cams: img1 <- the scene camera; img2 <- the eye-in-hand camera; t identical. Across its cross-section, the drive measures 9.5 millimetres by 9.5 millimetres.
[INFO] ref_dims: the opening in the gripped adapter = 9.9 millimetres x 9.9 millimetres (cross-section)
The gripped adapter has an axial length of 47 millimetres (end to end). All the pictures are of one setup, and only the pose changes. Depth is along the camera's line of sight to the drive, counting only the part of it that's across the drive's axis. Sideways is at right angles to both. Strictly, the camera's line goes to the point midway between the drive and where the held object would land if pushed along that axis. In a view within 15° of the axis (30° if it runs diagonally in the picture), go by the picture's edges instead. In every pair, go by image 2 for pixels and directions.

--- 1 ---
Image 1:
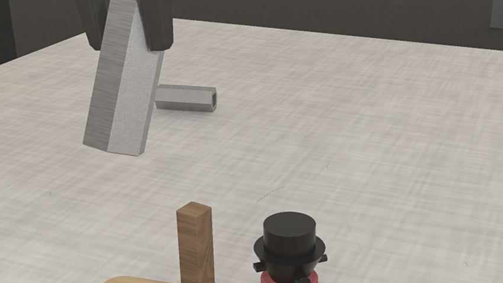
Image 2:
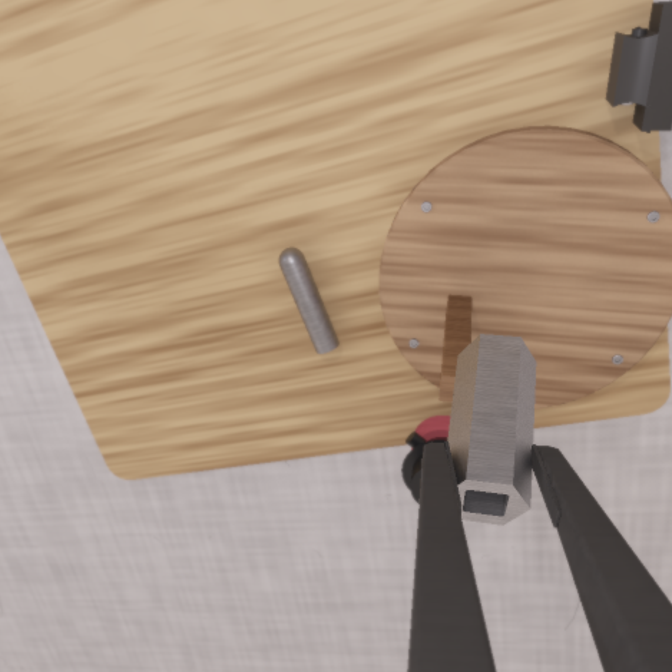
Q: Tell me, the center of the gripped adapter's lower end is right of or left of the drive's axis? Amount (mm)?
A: Right, 12 mm

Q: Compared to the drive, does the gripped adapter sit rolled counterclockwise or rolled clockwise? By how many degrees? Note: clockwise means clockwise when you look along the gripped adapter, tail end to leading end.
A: Counterclockwise, 1.2°

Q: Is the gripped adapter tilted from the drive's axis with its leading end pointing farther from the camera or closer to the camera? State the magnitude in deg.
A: Closer, 21.2°
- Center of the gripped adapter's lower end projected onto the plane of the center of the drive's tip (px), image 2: (494, 313)

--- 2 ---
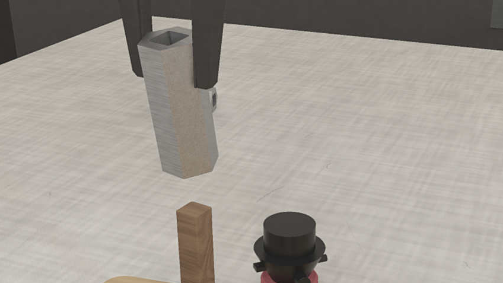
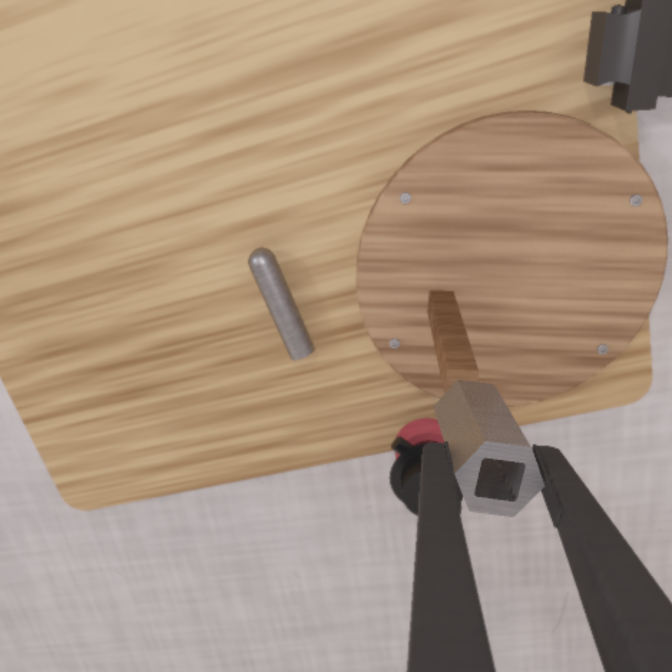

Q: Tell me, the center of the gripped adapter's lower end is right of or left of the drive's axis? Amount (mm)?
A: 0 mm

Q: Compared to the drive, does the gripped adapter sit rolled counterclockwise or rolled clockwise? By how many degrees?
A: Clockwise, 6.0°

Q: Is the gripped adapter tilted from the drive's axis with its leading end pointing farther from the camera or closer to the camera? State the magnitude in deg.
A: Farther, 7.8°
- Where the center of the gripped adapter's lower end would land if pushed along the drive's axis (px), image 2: (461, 383)

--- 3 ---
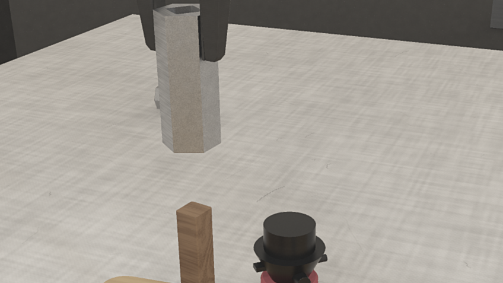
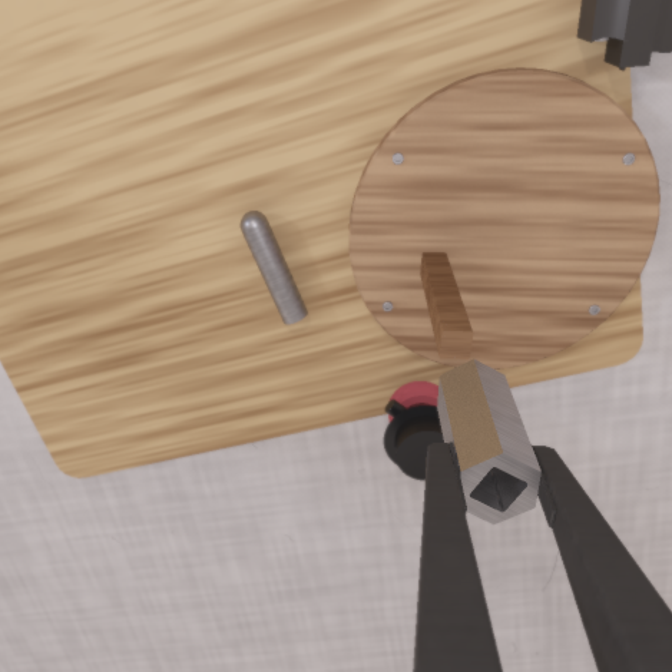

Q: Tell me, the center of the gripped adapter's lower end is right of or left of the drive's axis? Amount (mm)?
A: 0 mm

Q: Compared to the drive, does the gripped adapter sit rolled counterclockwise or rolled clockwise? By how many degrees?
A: Clockwise, 27.8°

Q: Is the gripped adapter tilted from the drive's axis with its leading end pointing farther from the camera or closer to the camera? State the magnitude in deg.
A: 0.0°
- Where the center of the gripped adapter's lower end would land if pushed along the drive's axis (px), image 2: (459, 352)

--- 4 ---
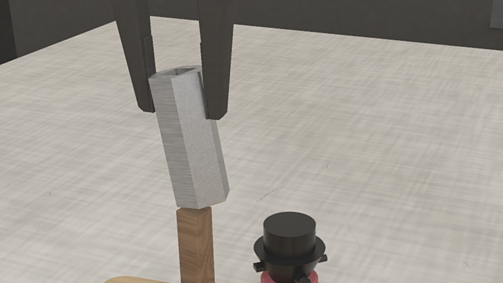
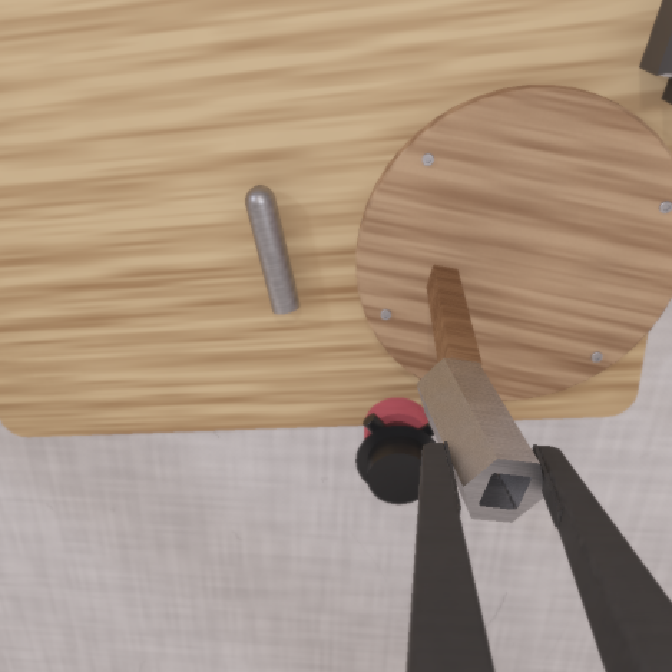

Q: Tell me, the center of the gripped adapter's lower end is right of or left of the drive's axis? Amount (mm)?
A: Left, 3 mm

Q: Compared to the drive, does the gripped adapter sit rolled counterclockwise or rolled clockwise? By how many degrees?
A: Clockwise, 1.2°

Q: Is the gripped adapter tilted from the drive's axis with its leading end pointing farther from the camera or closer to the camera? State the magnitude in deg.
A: Closer, 4.5°
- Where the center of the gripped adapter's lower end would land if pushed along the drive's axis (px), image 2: (449, 380)

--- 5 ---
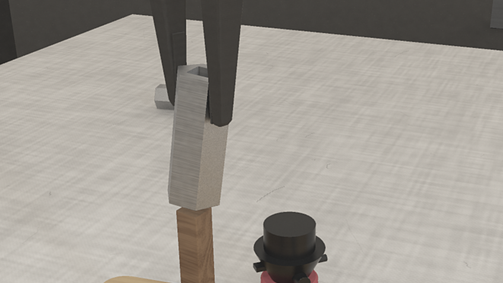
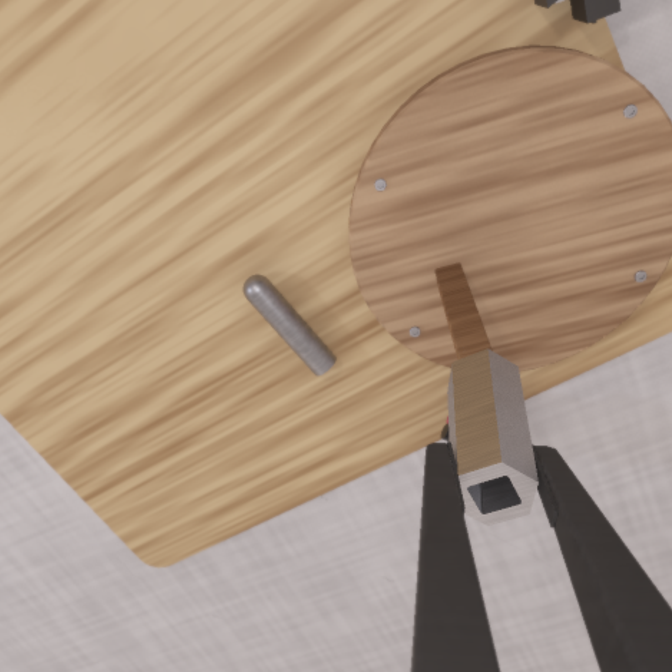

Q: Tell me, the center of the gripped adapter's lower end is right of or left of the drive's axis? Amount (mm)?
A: 0 mm

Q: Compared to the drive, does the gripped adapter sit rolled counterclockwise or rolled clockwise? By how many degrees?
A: Counterclockwise, 13.0°

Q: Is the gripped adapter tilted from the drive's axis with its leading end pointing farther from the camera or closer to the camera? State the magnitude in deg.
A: Closer, 4.5°
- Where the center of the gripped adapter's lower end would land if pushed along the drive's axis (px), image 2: (479, 371)
